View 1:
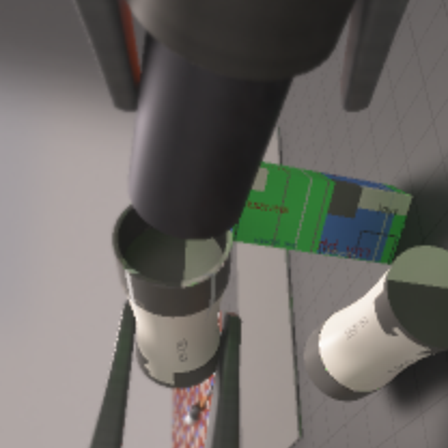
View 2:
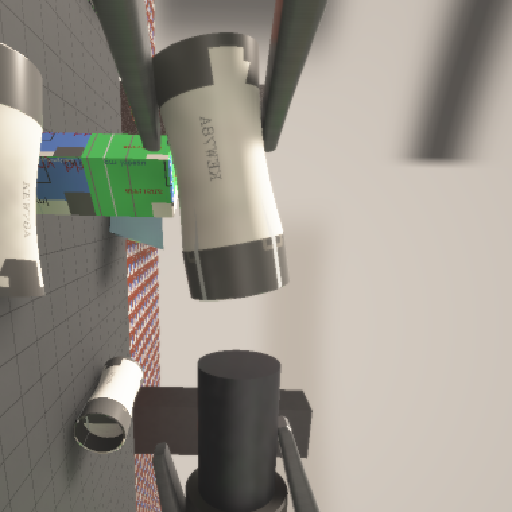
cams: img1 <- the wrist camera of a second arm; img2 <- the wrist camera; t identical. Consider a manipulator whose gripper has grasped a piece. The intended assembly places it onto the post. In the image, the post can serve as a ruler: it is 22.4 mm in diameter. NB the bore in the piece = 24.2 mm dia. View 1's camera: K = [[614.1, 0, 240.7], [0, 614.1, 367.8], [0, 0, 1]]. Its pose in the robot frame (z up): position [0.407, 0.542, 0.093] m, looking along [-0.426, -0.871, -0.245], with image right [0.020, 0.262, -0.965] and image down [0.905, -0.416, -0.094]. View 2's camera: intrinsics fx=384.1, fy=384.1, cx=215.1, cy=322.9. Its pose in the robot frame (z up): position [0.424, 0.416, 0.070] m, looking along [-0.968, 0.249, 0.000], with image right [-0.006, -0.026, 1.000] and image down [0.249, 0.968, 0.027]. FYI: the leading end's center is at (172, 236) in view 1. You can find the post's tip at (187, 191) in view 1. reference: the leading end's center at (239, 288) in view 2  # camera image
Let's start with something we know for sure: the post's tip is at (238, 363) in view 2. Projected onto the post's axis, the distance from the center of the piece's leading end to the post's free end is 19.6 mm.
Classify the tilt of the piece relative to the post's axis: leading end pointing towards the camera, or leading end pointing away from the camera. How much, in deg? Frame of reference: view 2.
away, 1 degree

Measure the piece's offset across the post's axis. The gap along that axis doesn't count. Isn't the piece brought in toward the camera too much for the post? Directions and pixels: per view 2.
No

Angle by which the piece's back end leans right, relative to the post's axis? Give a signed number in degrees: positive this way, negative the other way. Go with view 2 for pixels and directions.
-10

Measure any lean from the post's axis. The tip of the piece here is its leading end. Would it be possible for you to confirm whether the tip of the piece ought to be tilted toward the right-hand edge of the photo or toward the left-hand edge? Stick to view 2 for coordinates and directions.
It ought to be tilted toward the left-hand edge.

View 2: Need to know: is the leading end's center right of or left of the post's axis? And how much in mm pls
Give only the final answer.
0 mm
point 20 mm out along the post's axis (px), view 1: (172, 252)
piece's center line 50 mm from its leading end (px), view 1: (179, 342)
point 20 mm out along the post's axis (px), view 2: (240, 289)
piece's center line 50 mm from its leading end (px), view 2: (205, 81)
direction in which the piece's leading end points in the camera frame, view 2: [0.18, 0.95, 0.25]
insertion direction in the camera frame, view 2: [-0.01, 0.97, 0.25]
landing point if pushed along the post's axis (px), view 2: (238, 357)
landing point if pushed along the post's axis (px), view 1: (187, 175)
